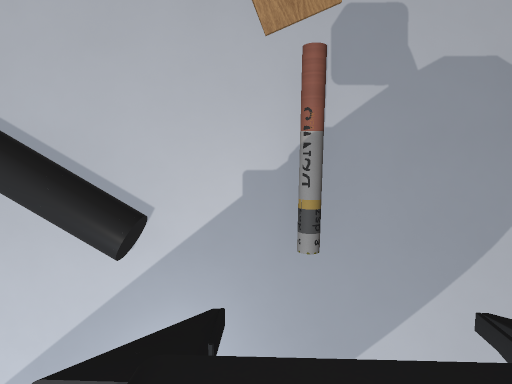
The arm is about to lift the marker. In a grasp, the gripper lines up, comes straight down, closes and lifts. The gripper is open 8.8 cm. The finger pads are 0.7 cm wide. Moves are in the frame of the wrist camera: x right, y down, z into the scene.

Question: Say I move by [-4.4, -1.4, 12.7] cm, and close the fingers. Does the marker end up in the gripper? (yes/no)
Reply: no

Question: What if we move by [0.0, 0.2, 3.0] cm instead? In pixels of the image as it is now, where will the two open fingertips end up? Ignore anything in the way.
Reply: [231, 296] and [430, 299]
